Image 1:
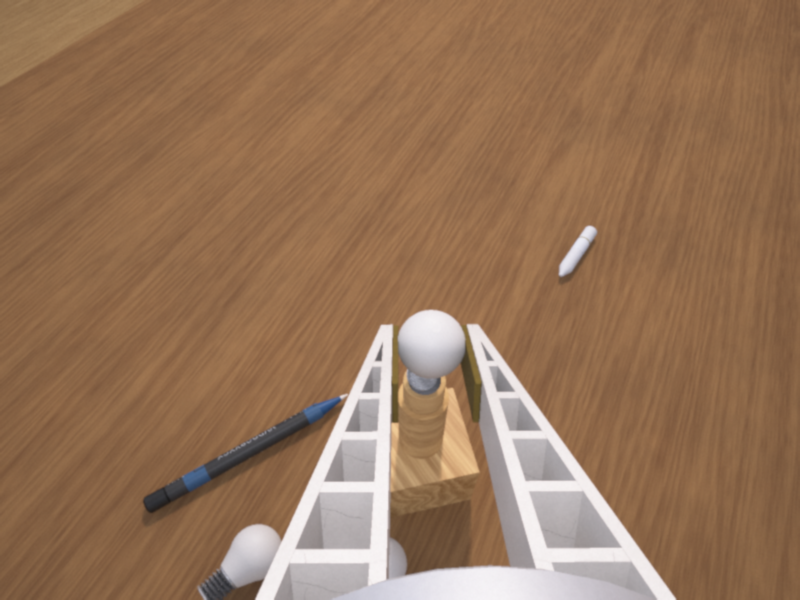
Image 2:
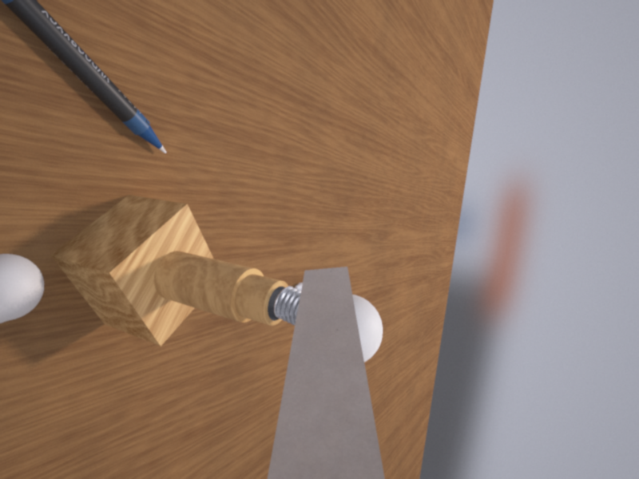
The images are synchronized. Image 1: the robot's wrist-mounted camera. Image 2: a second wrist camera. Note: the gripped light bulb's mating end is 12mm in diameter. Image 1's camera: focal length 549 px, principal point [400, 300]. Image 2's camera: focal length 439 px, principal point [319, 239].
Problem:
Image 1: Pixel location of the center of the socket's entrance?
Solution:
[424, 380]
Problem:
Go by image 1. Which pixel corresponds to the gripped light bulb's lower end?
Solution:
[421, 376]
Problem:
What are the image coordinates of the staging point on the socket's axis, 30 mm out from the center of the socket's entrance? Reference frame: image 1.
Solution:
[427, 335]
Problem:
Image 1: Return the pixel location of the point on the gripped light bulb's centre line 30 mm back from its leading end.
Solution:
[433, 338]
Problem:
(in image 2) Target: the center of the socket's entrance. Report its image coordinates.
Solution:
[278, 303]
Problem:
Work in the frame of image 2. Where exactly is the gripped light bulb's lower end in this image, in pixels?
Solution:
[283, 301]
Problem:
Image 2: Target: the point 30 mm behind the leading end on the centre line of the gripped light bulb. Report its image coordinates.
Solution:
[357, 334]
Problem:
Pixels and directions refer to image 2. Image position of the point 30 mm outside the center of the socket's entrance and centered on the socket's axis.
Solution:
[354, 324]
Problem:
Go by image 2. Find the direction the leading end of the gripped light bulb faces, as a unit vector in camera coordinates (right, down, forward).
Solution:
[-0.82, -0.27, 0.51]
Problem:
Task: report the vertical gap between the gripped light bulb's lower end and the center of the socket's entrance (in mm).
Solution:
2 mm
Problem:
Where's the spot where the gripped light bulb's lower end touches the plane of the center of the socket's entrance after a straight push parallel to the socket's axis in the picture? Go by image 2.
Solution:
[278, 300]
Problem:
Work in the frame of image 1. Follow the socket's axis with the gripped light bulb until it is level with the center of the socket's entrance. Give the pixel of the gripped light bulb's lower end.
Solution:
[421, 379]
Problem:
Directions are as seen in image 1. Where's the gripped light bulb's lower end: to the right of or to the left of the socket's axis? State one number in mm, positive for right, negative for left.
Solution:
-1
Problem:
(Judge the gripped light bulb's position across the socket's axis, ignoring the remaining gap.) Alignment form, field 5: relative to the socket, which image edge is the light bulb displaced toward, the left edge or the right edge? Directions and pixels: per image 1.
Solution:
Left edge
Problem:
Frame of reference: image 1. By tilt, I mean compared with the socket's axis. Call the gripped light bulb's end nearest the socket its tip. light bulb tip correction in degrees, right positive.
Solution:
5.6
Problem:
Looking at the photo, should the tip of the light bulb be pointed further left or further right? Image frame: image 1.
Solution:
It should be pointed further right.
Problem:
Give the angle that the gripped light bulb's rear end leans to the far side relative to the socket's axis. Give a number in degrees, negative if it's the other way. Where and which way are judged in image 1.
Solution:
-4.9
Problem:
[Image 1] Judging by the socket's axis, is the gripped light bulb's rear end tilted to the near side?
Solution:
yes
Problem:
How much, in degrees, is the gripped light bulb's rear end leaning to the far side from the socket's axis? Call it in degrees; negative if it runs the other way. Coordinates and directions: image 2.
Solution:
-0.4
